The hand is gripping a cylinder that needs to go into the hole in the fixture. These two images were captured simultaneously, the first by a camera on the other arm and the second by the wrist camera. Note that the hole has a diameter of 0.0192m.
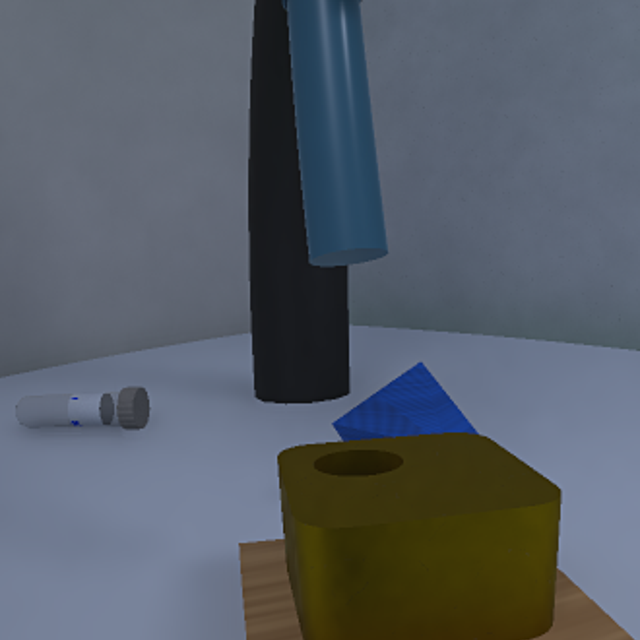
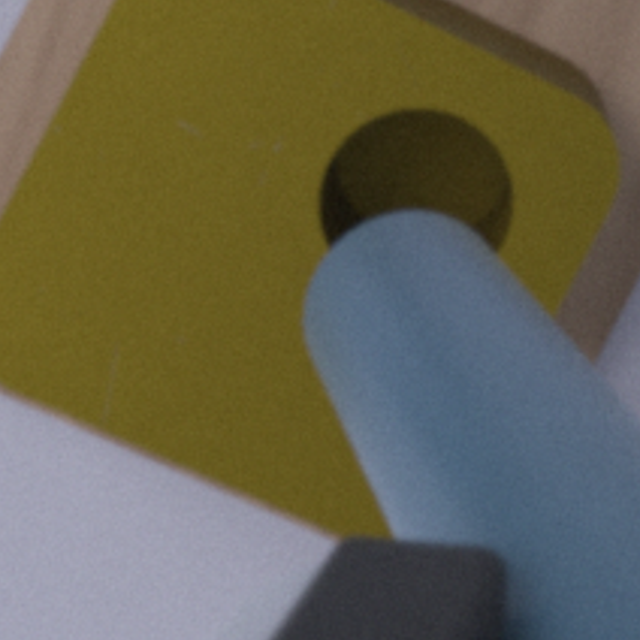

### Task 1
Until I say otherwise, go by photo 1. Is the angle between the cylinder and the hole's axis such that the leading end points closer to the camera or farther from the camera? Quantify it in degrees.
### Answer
11 deg closer

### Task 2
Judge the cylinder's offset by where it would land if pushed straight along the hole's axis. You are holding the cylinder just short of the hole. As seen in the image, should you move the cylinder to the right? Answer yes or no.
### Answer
Yes

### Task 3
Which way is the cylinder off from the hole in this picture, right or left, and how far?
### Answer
Left, 0.9 mm

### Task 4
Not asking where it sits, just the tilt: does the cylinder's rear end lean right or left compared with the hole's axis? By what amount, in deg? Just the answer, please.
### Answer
6 deg left
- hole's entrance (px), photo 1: [358, 462]
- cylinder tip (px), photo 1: [349, 257]
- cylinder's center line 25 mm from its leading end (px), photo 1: [336, 142]
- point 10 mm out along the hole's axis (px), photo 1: [356, 416]
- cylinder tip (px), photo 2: [406, 310]
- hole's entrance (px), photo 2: [416, 203]
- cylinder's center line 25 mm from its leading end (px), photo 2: [475, 414]
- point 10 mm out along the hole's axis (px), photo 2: [412, 225]
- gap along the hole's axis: 42.6 mm
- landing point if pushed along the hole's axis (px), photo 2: [424, 197]
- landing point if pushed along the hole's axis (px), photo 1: [354, 461]

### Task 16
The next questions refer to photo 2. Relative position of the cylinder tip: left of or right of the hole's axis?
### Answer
right

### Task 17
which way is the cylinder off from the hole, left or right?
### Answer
right

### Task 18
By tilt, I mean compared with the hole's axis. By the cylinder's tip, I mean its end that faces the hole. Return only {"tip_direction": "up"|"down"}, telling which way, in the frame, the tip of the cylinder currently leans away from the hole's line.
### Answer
{"tip_direction": "up"}
